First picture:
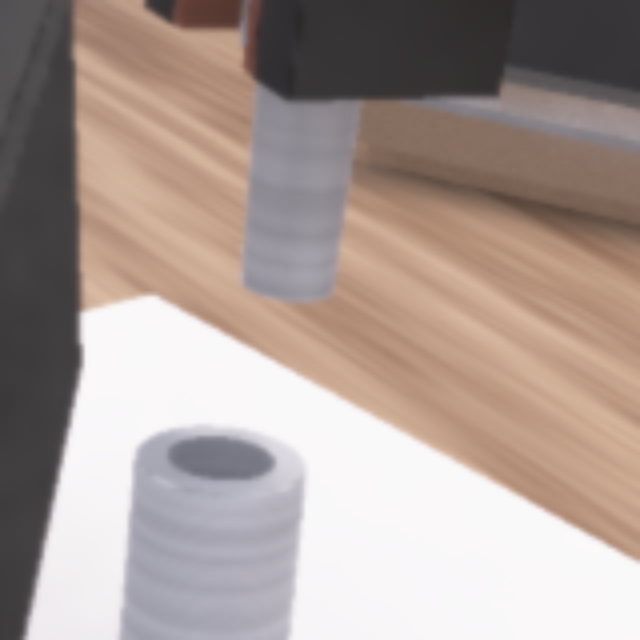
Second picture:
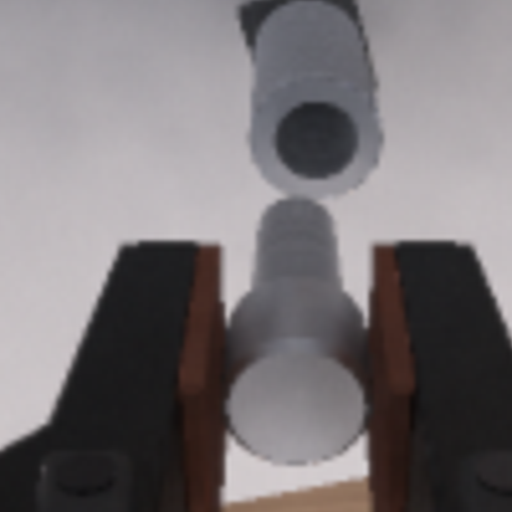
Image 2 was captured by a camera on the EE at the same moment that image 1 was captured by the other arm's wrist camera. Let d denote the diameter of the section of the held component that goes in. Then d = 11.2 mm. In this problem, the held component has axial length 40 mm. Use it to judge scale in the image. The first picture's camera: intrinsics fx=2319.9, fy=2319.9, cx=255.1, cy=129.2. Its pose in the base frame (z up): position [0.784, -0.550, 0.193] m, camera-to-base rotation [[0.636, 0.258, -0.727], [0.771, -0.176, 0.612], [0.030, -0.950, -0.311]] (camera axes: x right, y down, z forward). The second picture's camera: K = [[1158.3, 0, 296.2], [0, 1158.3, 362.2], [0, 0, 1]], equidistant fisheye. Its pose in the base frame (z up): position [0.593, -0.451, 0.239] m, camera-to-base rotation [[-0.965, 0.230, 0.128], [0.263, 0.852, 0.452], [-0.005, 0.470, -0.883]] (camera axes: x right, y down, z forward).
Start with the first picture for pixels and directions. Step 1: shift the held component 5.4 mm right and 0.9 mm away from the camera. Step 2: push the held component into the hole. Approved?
No. That move goes the wrong way. Move the held component 5.4 mm left and 0.9 mm away from the camera. Then slide it straight in.
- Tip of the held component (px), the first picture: [287, 284]
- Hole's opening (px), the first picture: [221, 457]
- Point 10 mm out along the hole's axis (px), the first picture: [229, 373]
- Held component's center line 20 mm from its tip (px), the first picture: [307, 107]
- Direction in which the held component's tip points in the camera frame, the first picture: [-0.10, 0.96, 0.27]
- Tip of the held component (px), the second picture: [296, 232]
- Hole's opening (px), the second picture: [316, 140]
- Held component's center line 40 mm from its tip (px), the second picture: [296, 409]
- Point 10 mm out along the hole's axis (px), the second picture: [318, 167]
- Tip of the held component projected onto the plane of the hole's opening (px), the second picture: [294, 169]
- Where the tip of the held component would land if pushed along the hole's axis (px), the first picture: [269, 465]

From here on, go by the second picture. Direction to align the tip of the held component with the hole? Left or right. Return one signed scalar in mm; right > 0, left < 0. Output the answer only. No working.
3.4

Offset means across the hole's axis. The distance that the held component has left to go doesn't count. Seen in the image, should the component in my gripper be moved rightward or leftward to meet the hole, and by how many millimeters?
Rightward, 3.4 mm
